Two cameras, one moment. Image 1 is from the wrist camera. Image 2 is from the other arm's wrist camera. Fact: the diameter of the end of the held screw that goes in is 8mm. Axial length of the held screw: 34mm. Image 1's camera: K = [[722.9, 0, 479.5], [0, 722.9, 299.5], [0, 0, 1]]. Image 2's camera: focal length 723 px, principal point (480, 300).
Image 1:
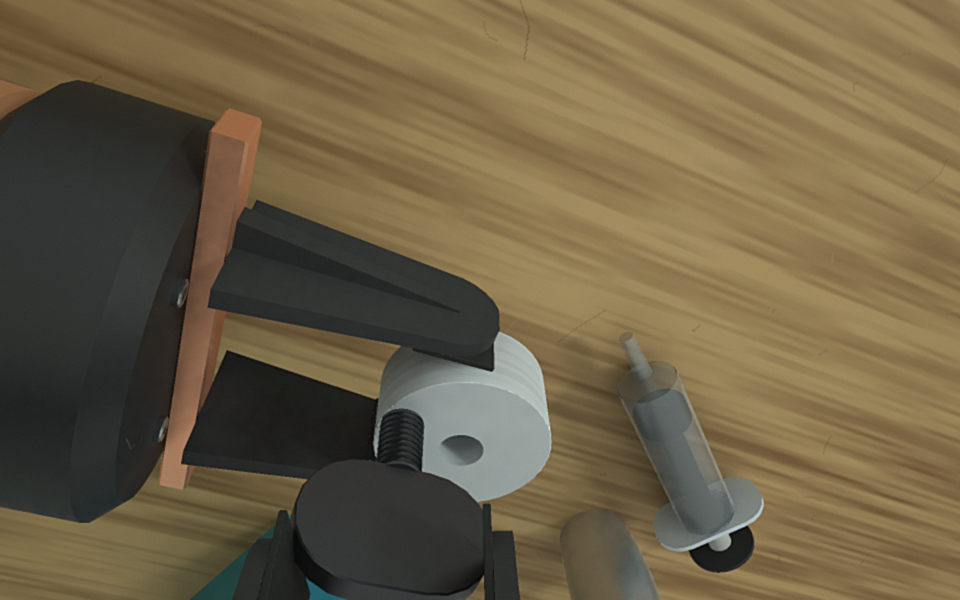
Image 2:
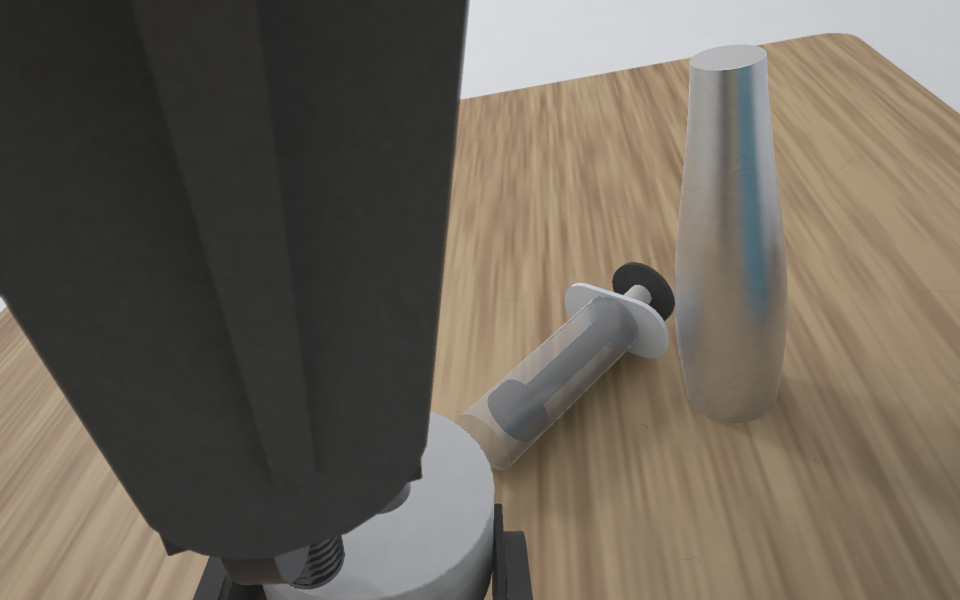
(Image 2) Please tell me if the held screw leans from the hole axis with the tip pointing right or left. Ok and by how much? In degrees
0 degrees

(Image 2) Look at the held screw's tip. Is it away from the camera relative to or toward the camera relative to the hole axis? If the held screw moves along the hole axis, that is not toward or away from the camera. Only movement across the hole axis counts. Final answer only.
Toward

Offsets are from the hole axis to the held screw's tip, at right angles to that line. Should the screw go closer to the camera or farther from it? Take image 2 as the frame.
Farther
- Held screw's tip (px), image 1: (402, 422)
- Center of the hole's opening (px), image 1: (460, 450)
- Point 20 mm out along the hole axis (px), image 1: (461, 541)
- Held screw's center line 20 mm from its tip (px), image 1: (394, 516)
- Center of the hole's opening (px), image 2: (379, 488)
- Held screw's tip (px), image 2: (312, 561)
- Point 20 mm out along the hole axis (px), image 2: (366, 379)
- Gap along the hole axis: 2.8 mm
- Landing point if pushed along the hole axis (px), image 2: (315, 575)
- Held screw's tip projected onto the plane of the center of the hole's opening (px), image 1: (403, 411)
